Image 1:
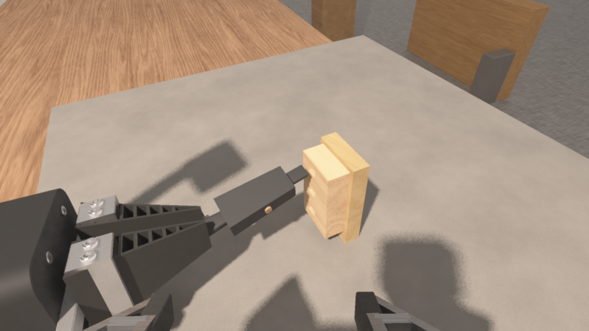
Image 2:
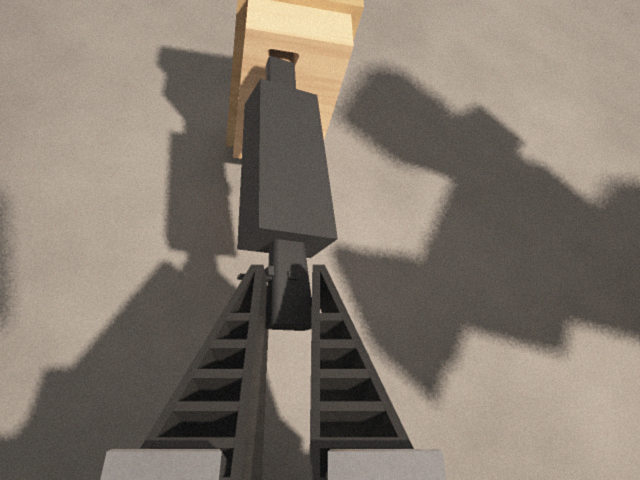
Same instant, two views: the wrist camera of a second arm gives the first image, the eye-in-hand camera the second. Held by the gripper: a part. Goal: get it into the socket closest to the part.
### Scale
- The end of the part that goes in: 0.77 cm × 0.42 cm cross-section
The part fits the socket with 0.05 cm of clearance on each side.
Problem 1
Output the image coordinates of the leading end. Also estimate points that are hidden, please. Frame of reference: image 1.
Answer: [305, 170]
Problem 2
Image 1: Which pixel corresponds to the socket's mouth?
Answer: [311, 171]
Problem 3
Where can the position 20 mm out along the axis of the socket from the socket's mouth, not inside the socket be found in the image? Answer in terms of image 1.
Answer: [280, 182]
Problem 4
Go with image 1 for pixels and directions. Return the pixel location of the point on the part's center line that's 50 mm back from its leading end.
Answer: [227, 215]
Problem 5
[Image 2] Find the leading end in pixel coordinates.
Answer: [279, 64]
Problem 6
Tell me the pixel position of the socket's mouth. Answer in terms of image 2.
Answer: [282, 58]
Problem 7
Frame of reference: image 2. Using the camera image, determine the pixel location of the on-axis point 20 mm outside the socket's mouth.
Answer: [281, 110]
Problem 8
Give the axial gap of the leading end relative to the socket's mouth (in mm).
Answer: 3.8 mm
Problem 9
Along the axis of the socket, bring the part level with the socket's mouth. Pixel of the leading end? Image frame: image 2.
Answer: [279, 54]
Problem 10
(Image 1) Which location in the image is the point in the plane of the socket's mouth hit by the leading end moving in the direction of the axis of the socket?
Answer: [310, 168]
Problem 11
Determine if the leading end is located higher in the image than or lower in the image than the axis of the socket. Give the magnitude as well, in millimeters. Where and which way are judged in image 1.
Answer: higher, 1.5 mm
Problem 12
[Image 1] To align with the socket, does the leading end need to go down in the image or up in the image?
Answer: down
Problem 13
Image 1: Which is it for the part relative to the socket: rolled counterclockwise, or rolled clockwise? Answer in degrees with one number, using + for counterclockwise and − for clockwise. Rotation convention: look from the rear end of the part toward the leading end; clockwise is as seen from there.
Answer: -16
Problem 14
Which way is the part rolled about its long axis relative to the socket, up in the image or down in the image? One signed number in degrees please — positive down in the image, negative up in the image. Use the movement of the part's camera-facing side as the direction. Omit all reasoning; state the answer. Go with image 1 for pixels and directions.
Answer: +16
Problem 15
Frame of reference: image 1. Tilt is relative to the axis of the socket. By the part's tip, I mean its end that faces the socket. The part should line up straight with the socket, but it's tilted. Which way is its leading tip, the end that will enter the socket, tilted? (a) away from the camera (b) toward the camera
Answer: b
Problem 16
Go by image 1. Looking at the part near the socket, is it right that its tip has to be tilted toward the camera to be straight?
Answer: No
